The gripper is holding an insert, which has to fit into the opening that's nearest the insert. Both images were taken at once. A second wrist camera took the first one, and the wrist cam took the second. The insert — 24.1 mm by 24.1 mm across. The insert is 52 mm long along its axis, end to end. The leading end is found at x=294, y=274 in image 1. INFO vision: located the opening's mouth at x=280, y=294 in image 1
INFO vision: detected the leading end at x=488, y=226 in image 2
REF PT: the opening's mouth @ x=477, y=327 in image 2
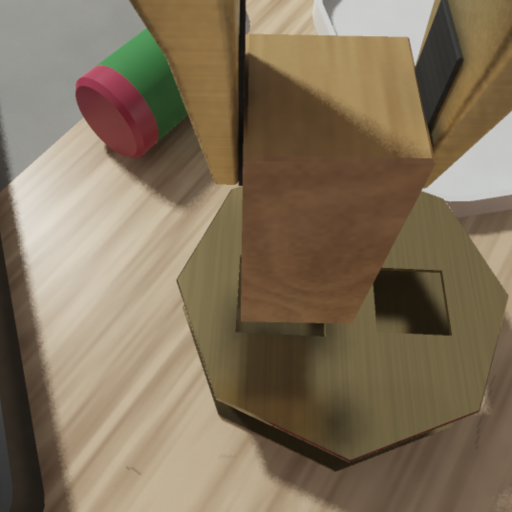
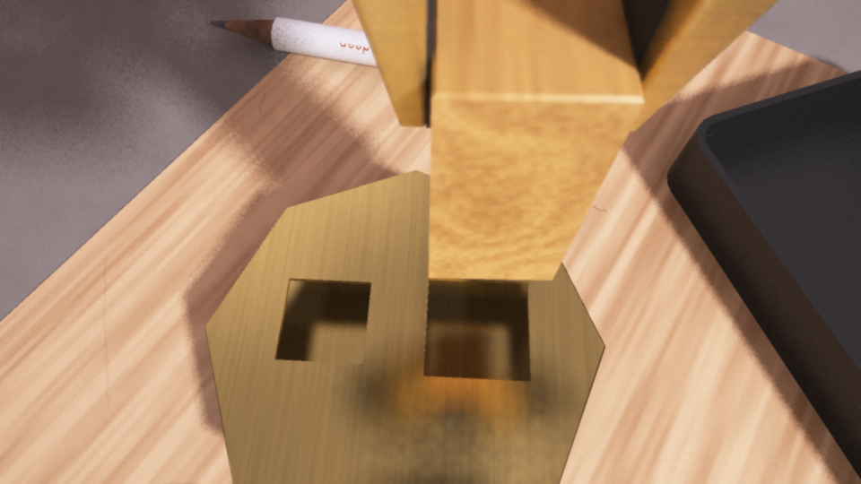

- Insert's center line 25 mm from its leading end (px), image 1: x=308, y=209
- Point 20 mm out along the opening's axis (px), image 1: x=287, y=260
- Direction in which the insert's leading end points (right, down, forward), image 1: [-0.01, 0.46, 0.89]
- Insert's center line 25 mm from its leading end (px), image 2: x=503, y=153
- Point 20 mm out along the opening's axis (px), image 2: x=485, y=297
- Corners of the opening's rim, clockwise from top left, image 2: x=428, y=277, x=527, y=282, x=531, y=381, x=423, y=376
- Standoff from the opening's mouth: 32 mm
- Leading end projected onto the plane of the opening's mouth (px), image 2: x=475, y=286
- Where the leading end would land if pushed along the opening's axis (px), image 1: x=282, y=328
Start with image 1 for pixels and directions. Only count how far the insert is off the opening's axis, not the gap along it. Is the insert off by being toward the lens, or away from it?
Toward the lens, 11 mm.
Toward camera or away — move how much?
11 mm away from the camera.
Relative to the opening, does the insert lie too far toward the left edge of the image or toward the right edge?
It lies too far toward the right edge.
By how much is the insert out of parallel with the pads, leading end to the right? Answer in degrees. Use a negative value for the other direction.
0.0
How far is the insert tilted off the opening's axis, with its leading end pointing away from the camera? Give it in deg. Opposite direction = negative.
0.0
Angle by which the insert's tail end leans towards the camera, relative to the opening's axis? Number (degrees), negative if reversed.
0.0
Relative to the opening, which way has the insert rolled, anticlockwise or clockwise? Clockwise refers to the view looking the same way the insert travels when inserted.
Anticlockwise
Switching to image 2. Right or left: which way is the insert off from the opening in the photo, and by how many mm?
Left, 3 mm
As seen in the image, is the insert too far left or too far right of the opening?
Too far left
